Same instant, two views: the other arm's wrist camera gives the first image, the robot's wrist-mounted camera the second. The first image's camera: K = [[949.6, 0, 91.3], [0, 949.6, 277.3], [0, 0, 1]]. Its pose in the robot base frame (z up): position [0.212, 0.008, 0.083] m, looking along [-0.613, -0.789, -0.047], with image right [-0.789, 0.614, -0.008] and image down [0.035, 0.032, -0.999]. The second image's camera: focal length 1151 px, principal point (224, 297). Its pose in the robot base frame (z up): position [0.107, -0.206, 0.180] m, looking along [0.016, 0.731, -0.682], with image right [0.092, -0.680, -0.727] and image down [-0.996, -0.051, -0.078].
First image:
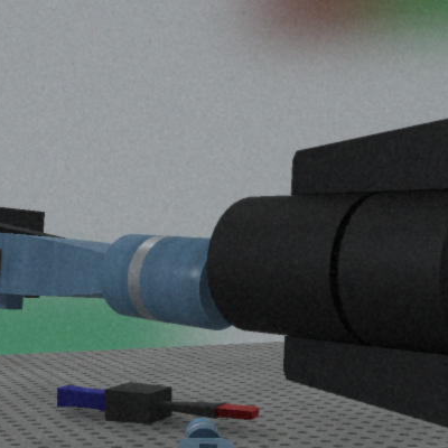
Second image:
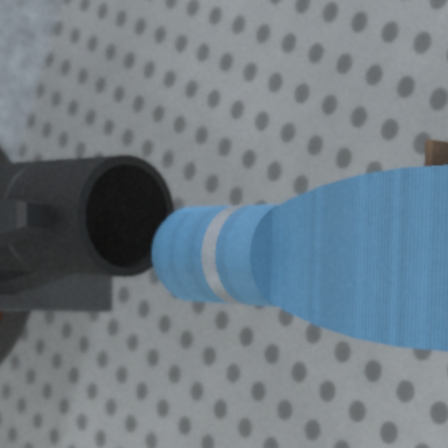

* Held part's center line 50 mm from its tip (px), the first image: (26, 263)

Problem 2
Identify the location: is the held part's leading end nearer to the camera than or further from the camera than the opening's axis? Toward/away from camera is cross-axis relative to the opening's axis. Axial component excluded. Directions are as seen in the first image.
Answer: Further

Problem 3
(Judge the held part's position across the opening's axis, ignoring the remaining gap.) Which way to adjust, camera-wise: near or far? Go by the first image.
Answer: Near.
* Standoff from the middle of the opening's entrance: 9.3 mm
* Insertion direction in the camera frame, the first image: [0.61, 0.04, -0.79]
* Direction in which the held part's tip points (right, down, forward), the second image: [-0.65, -0.04, 0.76]
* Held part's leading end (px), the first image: (228, 285)

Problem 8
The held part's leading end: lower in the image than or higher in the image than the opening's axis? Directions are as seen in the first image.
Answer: Lower

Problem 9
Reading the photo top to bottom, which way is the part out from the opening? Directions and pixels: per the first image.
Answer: Toward the bottom
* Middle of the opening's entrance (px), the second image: (127, 216)

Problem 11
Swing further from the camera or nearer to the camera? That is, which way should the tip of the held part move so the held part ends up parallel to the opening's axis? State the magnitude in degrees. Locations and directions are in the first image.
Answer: Nearer, 1 degree
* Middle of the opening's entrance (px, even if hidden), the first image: (254, 264)

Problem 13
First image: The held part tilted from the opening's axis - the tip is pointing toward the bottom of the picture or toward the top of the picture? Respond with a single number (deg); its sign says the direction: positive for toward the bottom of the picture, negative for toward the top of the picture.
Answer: 2
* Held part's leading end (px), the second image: (185, 253)
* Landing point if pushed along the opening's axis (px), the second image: (143, 252)
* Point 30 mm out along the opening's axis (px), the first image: (108, 258)
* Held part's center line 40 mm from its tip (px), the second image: (407, 257)
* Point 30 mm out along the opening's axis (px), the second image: (276, 215)
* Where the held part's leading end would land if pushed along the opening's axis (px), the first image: (279, 289)
